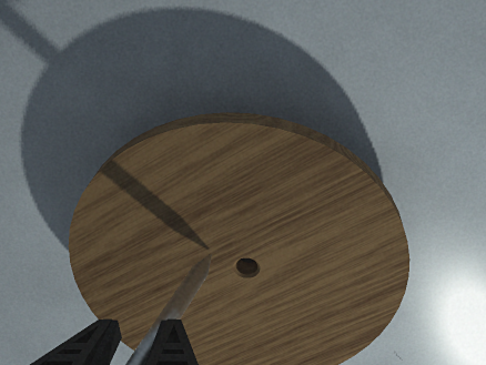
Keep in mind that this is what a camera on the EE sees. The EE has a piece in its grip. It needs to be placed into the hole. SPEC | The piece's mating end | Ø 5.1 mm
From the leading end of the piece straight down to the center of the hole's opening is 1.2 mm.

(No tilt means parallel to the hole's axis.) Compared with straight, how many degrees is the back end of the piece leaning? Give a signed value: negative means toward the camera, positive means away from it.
+5°
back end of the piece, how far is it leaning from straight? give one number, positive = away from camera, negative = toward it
+5°
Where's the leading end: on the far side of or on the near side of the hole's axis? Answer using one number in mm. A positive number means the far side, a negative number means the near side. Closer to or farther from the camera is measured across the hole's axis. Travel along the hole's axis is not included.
-4
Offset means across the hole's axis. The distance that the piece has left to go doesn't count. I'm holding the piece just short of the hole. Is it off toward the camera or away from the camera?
It's off toward the camera.
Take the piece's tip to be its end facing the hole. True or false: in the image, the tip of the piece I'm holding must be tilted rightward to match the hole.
False
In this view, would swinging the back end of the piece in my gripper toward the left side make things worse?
Yes
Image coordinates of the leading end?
(210, 254)
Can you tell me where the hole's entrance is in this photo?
(246, 267)
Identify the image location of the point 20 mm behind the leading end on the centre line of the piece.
(180, 301)
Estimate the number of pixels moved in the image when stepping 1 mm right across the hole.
3.3
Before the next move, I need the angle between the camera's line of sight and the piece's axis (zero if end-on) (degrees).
48
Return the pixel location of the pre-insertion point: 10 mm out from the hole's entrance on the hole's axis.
(243, 290)
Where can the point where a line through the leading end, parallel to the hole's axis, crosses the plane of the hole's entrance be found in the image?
(211, 252)
